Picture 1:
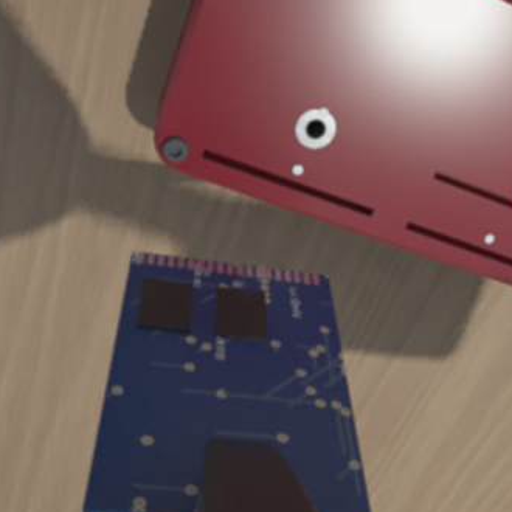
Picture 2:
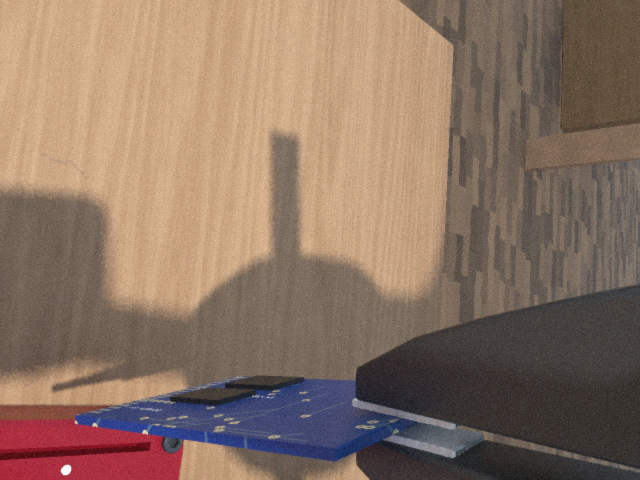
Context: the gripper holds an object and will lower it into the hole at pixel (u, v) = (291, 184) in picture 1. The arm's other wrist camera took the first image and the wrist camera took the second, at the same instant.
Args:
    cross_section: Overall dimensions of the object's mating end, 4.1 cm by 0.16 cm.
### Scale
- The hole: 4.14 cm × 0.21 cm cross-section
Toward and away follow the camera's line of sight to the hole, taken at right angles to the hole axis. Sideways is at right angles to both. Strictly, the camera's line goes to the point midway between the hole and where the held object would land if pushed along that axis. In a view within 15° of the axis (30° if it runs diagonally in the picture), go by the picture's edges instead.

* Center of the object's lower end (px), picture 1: (231,265)
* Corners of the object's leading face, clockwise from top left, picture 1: (132,250), (327,274), (325,280), (132,256)
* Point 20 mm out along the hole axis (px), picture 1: (300,225)
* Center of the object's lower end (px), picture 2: (166,397)
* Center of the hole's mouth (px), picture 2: (69,451)
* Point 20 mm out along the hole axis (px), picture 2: (119,471)
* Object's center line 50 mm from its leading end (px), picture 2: (356,411)
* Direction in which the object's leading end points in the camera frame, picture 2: [-0.77, 0.12, 0.63]
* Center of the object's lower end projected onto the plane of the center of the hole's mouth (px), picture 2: (118,385)
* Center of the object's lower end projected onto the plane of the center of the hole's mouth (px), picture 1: (229,224)
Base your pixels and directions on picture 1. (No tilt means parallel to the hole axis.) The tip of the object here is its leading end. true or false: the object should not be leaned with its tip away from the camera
false
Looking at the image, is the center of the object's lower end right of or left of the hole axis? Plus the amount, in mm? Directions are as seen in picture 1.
Left, 15.1 mm
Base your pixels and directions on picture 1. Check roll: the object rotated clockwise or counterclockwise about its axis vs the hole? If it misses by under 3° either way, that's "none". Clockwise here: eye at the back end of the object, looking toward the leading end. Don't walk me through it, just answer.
Counterclockwise
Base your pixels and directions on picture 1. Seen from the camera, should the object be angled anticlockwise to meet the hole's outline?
No
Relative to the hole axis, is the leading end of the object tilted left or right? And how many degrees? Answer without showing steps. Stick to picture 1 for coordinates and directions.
Right, 2°
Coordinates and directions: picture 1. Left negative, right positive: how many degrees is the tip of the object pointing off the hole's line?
2°
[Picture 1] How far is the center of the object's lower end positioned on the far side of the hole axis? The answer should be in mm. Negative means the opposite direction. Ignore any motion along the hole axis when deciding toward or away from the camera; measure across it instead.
7.7
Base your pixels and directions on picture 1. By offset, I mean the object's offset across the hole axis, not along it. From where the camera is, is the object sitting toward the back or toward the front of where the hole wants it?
back
